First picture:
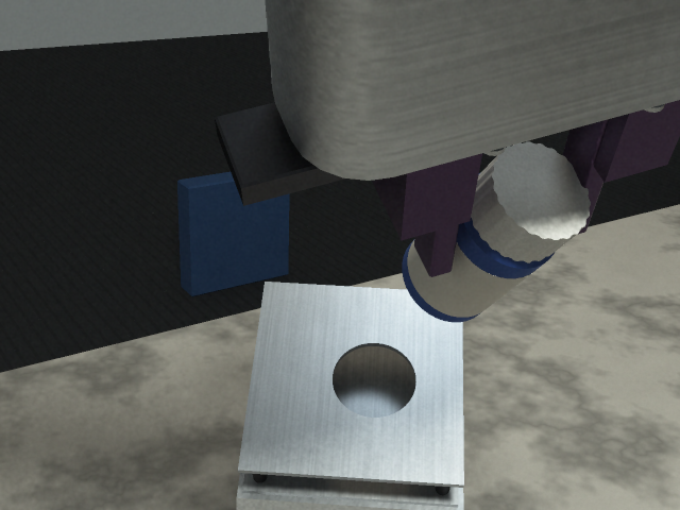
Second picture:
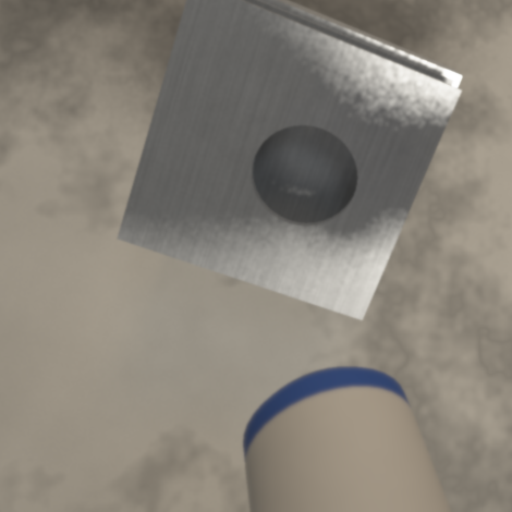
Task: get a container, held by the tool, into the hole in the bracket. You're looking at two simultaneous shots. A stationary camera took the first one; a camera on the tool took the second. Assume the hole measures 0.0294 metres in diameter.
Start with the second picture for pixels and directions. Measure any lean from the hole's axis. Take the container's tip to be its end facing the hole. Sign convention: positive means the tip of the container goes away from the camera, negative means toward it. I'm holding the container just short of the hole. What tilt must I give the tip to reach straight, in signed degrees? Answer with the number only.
10.7

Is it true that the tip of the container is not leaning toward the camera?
No

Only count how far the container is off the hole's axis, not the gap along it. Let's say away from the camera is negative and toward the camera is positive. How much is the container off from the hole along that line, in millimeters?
-13.0 mm

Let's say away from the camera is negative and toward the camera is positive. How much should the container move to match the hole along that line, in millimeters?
+13.0 mm

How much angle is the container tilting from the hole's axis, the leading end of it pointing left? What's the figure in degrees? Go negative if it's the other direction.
19.2

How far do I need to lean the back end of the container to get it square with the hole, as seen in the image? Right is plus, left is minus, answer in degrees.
-19.2°
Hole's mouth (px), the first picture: (374, 379)
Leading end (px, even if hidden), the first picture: (443, 279)
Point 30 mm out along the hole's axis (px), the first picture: (377, 335)
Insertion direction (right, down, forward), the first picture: [0.00, 0.59, 0.81]
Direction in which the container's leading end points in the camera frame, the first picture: [-0.34, 0.42, 0.84]
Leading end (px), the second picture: (325, 415)
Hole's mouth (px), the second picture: (304, 176)
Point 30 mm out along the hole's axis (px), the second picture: (289, 215)
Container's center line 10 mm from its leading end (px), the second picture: (339, 470)
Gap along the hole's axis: 79.4 mm
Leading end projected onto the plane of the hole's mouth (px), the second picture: (348, 231)
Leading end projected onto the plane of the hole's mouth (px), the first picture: (422, 410)
